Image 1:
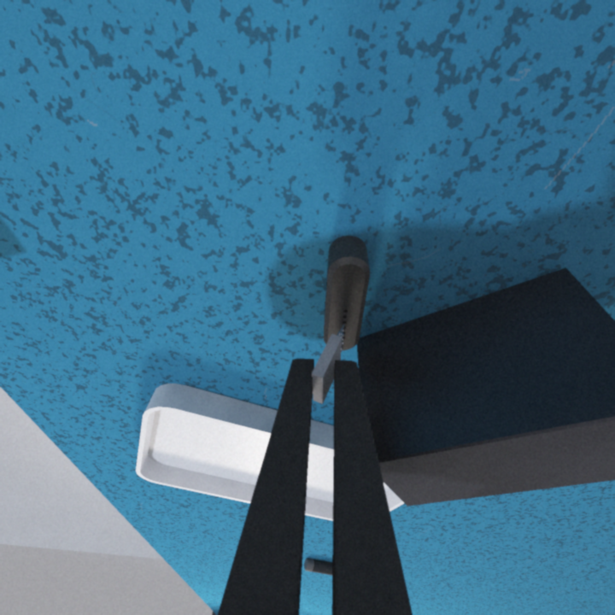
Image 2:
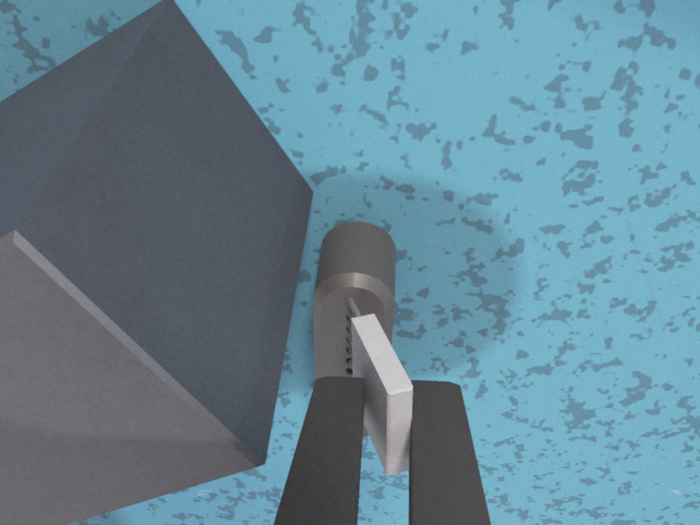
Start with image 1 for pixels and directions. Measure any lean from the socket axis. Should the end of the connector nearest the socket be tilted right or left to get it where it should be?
left

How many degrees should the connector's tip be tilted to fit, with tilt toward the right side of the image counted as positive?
-21°

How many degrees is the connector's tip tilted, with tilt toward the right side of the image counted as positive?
21°

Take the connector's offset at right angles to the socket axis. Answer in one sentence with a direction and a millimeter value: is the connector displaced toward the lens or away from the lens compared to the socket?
It is displaced 4.3 mm away from the lens.

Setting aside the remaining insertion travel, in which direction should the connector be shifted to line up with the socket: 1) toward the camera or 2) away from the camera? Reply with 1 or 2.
1

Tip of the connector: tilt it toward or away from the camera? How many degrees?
Away, 5°

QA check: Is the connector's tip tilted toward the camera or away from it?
The tip is tilted 5° toward the camera.

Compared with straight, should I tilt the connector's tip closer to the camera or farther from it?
Farther from the camera.
